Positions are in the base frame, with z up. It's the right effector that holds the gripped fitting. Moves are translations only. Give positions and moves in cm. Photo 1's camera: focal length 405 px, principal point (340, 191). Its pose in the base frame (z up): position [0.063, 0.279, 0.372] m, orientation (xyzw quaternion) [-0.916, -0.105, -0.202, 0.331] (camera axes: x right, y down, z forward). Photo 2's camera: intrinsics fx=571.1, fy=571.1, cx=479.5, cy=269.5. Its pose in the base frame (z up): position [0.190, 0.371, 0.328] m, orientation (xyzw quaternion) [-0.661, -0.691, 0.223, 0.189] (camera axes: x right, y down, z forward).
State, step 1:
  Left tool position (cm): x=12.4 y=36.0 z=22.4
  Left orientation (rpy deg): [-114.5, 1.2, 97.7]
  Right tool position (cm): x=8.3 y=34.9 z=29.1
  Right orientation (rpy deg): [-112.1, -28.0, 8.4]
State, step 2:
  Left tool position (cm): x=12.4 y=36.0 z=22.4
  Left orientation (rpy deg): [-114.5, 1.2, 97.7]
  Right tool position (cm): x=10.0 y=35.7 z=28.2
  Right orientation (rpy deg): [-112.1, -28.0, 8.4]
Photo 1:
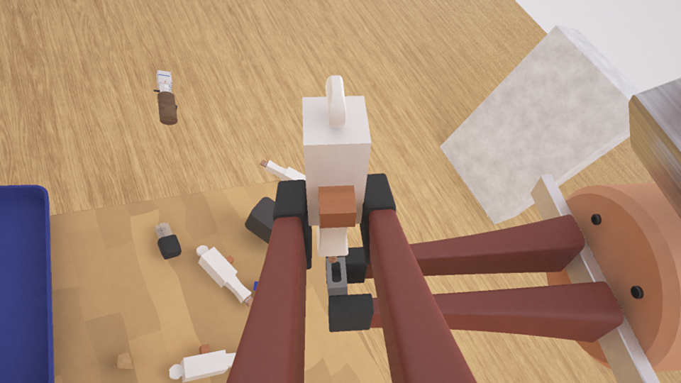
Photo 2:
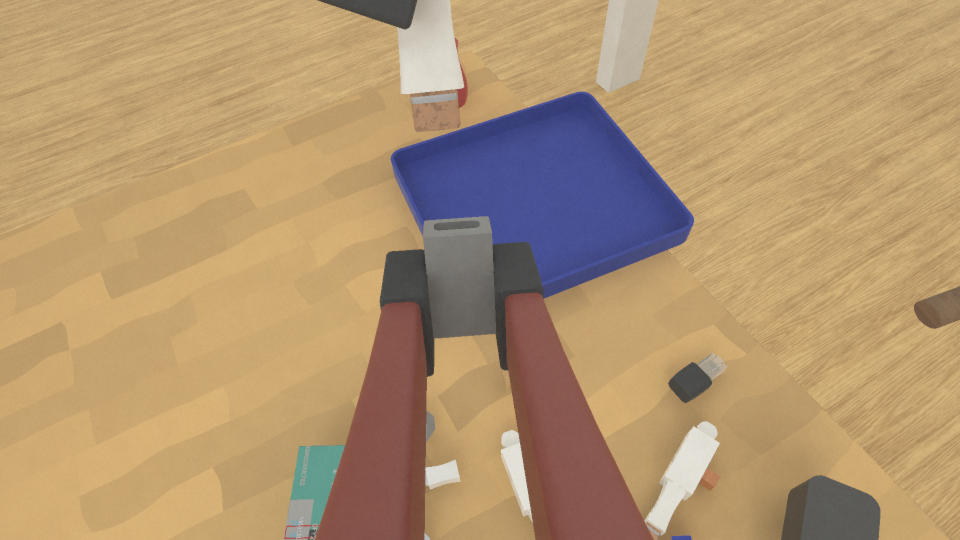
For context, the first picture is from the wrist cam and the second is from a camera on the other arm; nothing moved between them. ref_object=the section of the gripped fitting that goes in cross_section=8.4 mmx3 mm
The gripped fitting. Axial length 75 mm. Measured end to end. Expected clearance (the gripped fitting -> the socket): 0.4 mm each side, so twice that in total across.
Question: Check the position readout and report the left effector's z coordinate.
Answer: 22.4
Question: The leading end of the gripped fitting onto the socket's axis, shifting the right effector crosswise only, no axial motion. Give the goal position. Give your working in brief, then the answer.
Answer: Now at x=10.0 y=35.7 z=28.2
Move by x=0.1 y=0.2 z=0.0
x: 10.0 + 0.1 = 10.1
y: 35.7 + 0.2 = 35.9
z: 28.2 + 0.0 = 28.2
Answer: x=10.1 y=35.9 z=28.2
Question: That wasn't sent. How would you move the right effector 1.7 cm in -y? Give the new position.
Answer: x=10.0 y=34.0 z=28.2
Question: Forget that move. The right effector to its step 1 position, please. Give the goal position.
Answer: x=8.3 y=34.9 z=29.1
